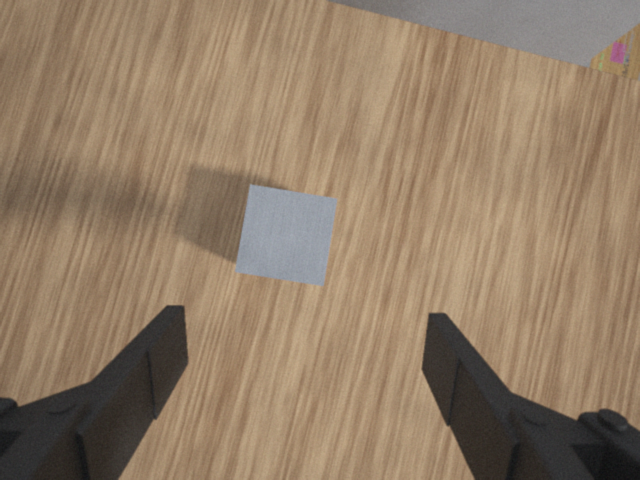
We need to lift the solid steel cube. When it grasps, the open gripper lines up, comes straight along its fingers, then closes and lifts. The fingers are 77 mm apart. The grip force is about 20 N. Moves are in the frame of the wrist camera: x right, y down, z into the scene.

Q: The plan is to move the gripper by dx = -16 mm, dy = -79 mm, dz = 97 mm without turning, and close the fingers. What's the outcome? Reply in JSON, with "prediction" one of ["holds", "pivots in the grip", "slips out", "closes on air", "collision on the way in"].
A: {"prediction": "closes on air"}

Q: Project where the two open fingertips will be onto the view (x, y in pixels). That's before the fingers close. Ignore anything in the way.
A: (220, 157) and (351, 162)

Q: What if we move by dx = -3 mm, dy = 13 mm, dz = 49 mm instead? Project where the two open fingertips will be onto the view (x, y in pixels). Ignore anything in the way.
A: (219, 335) and (388, 339)

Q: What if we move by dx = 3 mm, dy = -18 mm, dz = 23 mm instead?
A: (215, 271) and (414, 277)

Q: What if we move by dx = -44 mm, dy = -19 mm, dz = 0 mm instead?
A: (49, 276) and (289, 283)

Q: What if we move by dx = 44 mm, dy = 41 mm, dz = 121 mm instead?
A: (321, 349) and (438, 352)
